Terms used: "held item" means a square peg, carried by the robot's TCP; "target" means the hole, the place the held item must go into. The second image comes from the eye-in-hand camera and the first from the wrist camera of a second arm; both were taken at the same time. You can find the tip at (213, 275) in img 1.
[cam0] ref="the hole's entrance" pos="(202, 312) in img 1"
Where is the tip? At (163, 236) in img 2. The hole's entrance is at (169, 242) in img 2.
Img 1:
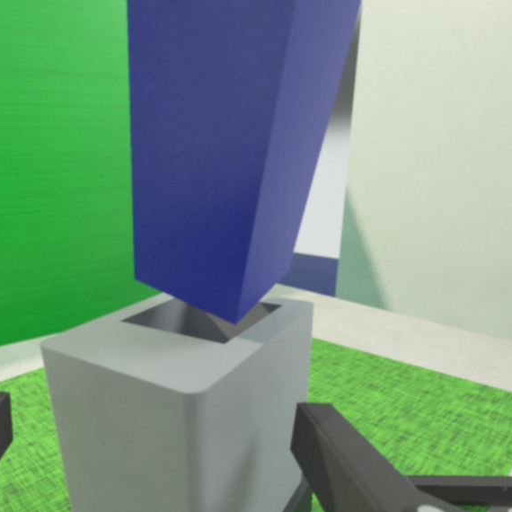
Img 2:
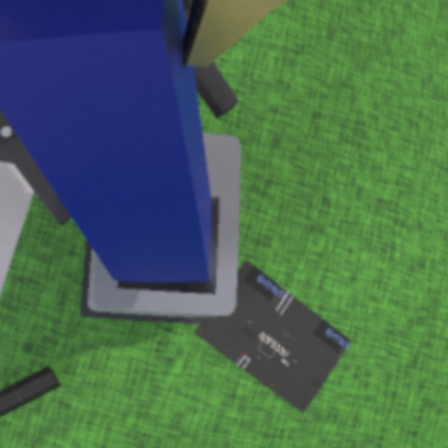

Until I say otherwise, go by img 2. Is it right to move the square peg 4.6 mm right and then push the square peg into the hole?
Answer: Not yet. Tilt the square peg's back end 15° right and 13° down in the image, pivoting on its tip. Then make that move, and slide it straight in.
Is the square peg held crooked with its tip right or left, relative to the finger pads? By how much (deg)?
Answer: 16° right
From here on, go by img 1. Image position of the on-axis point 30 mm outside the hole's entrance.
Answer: (200, 222)
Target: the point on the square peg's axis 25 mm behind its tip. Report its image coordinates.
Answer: (223, 198)
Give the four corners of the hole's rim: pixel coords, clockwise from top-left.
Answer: (119, 321), (188, 291), (283, 305), (224, 344)
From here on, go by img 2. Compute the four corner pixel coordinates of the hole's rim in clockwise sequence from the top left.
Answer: (123, 189), (219, 197), (215, 294), (116, 288)
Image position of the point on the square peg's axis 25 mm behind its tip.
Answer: (154, 210)
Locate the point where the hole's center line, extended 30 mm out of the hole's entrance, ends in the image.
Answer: (183, 231)
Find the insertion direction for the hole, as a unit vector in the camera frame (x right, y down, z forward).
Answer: [-0.04, 0.22, 0.98]
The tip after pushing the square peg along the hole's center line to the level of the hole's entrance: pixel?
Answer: (158, 240)
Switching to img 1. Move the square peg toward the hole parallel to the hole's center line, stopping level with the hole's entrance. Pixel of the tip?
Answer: (214, 315)
